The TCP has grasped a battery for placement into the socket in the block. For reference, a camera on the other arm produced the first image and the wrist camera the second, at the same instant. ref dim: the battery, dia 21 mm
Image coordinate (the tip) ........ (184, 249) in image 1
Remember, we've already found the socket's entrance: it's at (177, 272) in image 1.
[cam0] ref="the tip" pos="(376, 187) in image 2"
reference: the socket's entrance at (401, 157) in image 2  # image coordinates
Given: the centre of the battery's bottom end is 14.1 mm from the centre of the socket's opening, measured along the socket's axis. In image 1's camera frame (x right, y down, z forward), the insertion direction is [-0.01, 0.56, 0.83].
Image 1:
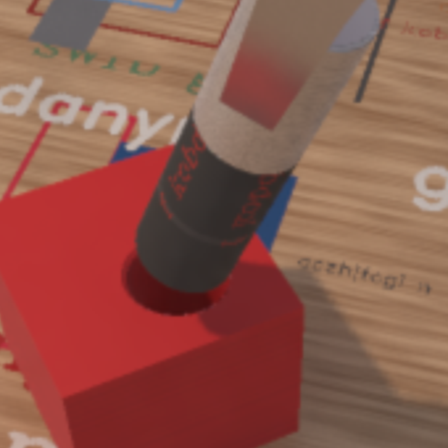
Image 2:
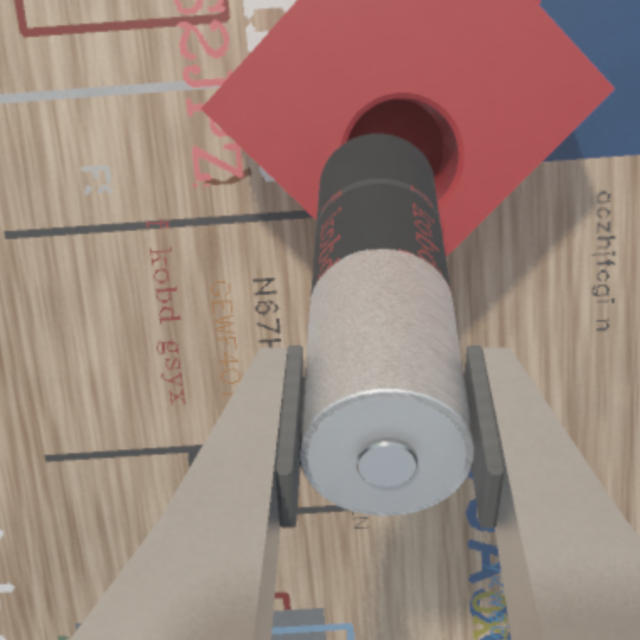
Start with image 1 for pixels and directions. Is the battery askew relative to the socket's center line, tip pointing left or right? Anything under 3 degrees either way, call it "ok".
left
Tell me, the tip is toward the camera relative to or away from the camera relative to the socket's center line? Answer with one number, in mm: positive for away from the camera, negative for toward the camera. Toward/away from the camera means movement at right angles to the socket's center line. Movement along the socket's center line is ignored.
-6.6
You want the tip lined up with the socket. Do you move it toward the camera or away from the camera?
away
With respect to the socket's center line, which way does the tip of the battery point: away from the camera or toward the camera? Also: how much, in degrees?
away, 9.7 degrees
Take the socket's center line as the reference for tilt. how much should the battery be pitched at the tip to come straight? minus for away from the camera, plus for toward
+9.7°
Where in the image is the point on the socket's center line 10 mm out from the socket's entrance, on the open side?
(175, 240)
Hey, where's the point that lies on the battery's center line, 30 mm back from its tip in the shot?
(233, 157)
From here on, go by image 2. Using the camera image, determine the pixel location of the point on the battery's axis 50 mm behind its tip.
(383, 355)
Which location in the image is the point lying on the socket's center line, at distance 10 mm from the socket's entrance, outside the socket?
(404, 161)
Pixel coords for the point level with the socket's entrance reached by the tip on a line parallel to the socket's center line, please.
(375, 180)
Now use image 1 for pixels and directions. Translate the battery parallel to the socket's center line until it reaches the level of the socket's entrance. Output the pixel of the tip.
(187, 295)
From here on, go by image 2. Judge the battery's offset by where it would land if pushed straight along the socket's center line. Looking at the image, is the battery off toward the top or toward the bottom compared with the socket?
It's off toward the bottom of the image.
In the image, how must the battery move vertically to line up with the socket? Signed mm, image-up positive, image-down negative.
+4.4 mm
